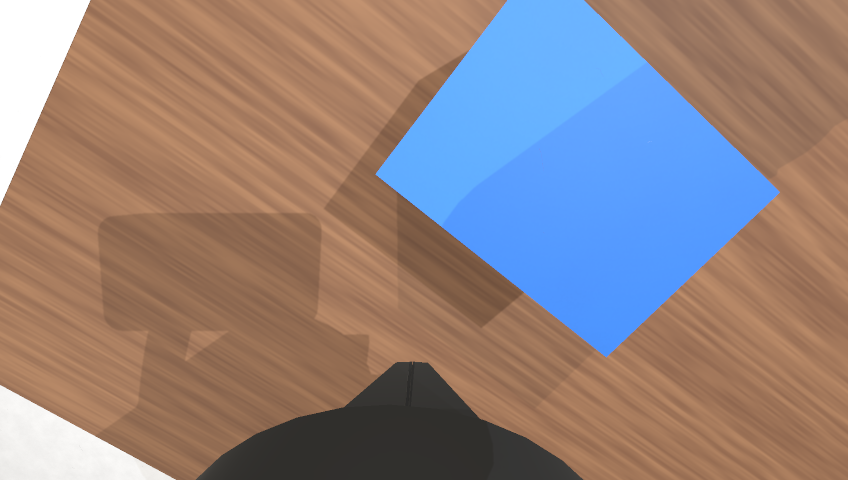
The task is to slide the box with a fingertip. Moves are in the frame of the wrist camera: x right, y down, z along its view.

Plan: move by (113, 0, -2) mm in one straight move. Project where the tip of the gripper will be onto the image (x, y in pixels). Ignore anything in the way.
(766, 368)

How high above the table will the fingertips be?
61 mm

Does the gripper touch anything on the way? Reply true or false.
false
